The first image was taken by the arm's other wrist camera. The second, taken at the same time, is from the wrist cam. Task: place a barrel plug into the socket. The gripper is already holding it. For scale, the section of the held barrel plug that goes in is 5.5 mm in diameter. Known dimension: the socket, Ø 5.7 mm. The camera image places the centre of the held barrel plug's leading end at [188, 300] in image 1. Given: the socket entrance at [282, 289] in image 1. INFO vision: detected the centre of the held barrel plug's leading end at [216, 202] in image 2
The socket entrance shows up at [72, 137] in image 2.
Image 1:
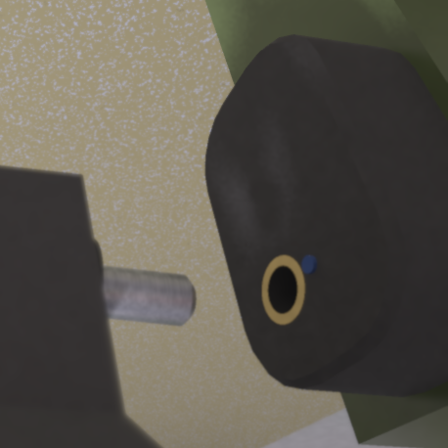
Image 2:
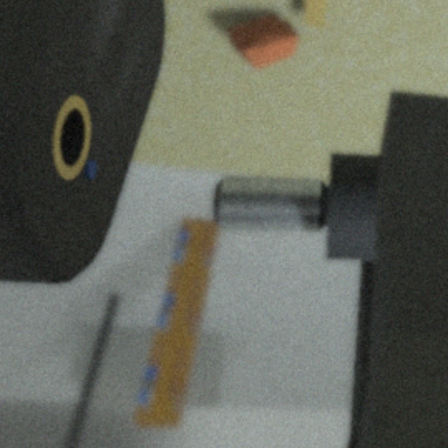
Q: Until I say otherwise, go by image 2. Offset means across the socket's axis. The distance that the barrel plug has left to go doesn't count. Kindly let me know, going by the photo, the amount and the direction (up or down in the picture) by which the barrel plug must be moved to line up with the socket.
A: Up, 5.2 mm
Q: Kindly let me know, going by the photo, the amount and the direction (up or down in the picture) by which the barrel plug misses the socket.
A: Down, 5.2 mm
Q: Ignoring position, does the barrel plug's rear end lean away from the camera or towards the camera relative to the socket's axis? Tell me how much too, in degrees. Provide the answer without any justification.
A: 0 degrees
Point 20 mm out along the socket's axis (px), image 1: [118, 274]
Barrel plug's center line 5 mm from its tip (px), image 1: [142, 295]
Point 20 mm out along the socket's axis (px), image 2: [283, 154]
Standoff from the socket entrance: 13.9 mm
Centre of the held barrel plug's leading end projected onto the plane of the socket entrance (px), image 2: [67, 192]
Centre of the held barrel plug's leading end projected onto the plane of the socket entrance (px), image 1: [308, 311]
